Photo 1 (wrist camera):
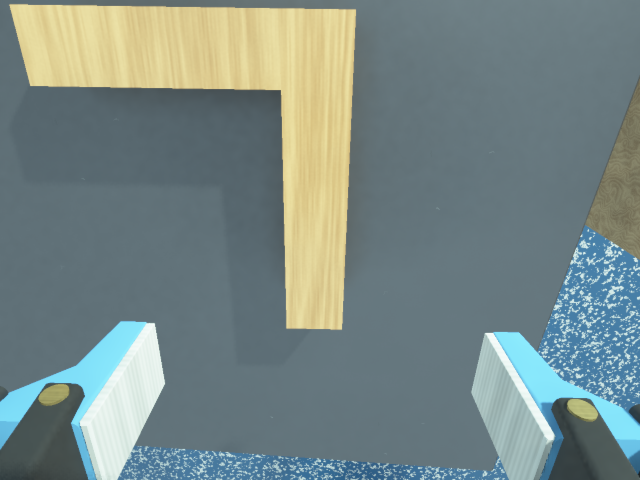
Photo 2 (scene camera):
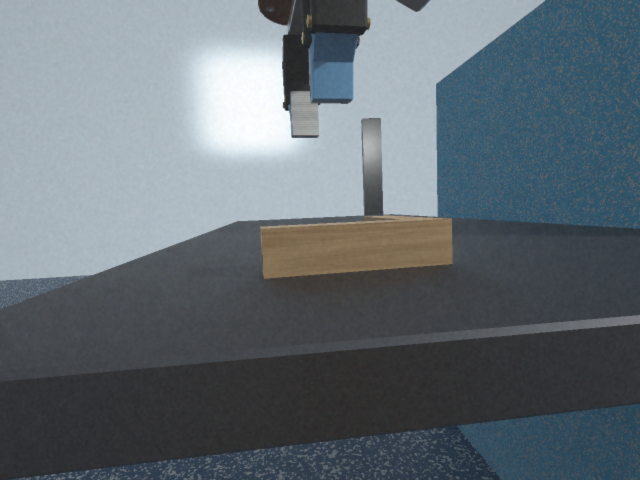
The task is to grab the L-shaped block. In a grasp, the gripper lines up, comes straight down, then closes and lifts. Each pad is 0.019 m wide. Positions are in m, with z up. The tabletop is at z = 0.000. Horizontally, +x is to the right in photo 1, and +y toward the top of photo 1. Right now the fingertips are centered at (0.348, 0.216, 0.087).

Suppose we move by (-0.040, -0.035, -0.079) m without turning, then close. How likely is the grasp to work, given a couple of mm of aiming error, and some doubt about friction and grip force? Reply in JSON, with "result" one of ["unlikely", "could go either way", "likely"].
{"result": "unlikely"}

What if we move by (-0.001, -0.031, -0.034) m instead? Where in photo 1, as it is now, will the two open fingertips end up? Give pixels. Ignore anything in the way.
(207, 361) and (427, 367)
